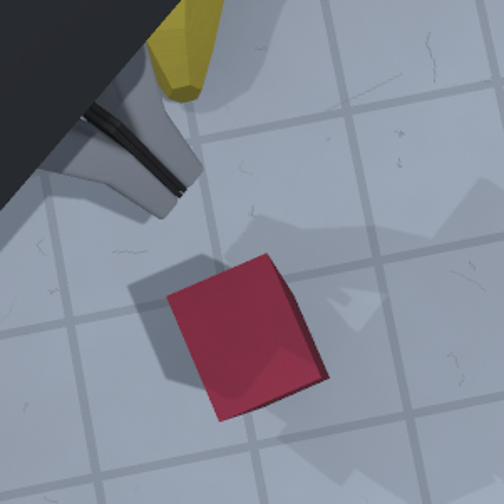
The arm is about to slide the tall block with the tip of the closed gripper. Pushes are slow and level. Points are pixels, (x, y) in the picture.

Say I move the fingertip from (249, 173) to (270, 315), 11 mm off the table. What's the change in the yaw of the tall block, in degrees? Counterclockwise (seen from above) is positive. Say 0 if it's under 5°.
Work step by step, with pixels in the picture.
In the picture, it goes mostly down.
The center of mass is at (264, 345). Projected to the push's height, it's at (275, 349).
The push's line passes through the center of mass.
Pushing down, through the center of mass, slides it with almost no turn.
Answer: 0
